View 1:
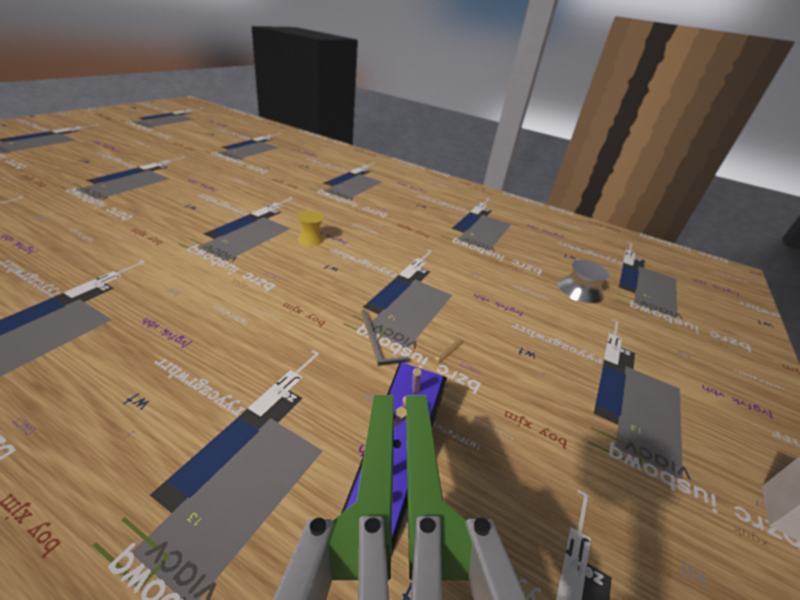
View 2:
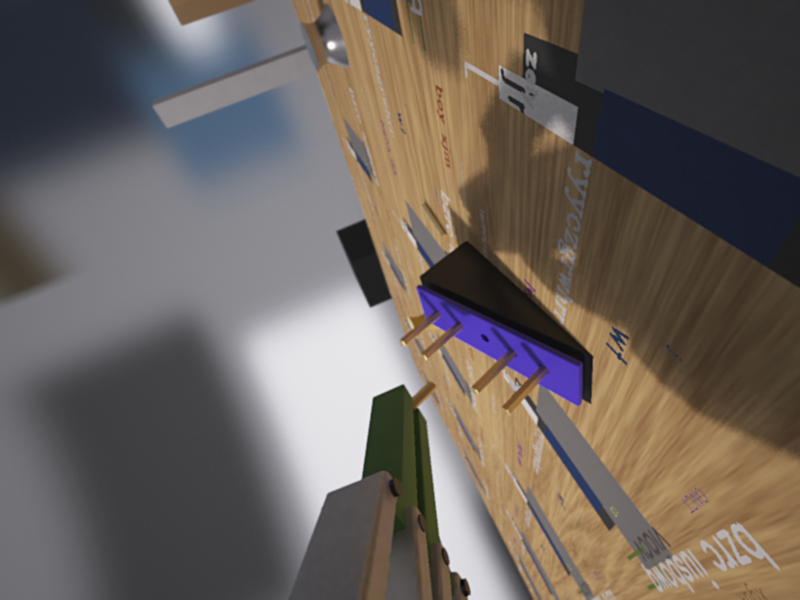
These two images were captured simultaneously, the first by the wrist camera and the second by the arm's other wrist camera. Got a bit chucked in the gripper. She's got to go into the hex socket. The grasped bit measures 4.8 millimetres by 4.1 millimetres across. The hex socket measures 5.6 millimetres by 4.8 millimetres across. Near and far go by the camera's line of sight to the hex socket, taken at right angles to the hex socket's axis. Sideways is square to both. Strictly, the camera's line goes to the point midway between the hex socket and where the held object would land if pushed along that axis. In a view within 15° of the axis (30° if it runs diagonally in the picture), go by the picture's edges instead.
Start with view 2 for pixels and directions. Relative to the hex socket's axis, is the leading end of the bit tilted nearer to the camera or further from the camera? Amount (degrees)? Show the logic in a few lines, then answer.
If it were straight, the bit would be seen about 72° from end-on
It's seen about 62° from end-on
Its tail end leans 72 - 62 = 10° nearer to the camera, so its leading end points further from the camera
=> 10° further
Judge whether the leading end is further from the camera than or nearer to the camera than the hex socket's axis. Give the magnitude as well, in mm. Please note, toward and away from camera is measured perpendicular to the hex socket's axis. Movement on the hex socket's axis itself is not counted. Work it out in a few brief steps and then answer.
View 2: leading end at (433, 384), hex socket at (484, 338)
View 1: leading end at (395, 422), hex socket at (396, 443)
Let g be the gap along the axis, d the offset away from view 2's camera, and s the offset downward in view 2
s ≈ -0.5 mm
In view 2 it looks 31.3 mm out along the axis: 0.88 g + 0.47 d = 31.3
In view 1 it looks 9.3 mm out along the axis: 0.23 g + 0.82 d - 0.52 s = 9.3
Solving: g = 34.9 mm, d = 1.2 mm
=> 1.2 mm further
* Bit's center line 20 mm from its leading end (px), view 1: (399, 416)
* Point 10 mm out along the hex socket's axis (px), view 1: (396, 439)
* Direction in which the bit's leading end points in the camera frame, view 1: [-0.08, 0.41, 0.91]
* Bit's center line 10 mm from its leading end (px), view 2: (418, 398)
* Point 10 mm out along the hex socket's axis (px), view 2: (471, 351)
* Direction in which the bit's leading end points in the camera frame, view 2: [0.68, -0.50, 0.53]
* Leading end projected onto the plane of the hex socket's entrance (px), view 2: (483, 338)
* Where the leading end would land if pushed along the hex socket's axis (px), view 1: (396, 441)
